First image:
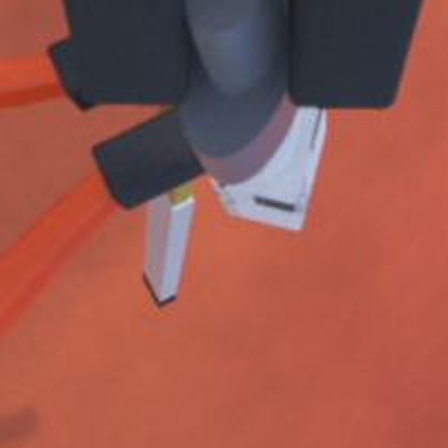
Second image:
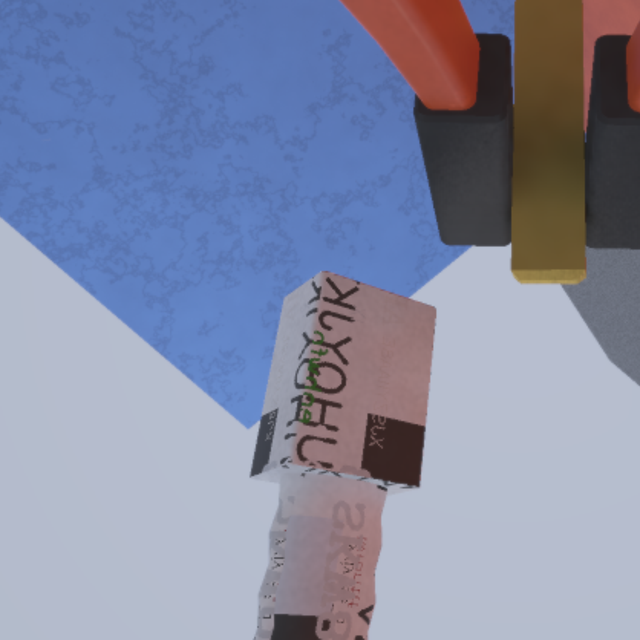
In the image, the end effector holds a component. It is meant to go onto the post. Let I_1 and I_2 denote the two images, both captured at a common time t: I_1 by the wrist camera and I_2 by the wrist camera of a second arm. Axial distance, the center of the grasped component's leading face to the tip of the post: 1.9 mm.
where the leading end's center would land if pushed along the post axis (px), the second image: (362, 286)
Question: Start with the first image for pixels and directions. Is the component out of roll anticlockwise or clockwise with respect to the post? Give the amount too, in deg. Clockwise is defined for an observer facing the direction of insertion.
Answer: 44° clockwise
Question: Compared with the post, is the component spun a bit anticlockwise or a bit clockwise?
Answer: clockwise
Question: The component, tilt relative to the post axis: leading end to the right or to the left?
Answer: right
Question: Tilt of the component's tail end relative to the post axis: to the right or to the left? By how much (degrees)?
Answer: 8° left
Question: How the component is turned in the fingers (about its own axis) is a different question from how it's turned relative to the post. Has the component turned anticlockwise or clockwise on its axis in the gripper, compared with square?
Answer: clockwise
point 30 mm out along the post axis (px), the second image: (548, 554)
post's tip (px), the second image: (549, 282)
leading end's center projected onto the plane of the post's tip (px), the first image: (274, 173)
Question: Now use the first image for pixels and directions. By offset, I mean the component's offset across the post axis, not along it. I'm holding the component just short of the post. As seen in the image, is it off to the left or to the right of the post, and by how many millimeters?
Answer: To the right, 16.3 mm
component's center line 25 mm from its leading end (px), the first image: (266, 127)
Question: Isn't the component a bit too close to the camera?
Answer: Yes
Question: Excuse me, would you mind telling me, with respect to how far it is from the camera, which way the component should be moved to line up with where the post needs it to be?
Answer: Farther from the camera
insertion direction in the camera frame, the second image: [0.01, -0.96, 0.27]
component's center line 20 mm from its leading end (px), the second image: (337, 469)
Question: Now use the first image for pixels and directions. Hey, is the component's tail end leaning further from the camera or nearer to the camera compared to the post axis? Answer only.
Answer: nearer
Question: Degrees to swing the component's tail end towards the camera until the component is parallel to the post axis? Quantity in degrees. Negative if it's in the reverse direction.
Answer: -8
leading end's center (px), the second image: (361, 302)
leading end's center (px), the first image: (276, 169)
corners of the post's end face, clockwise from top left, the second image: (519, 280), (577, 279), (578, 283), (521, 284)
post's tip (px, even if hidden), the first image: (189, 47)
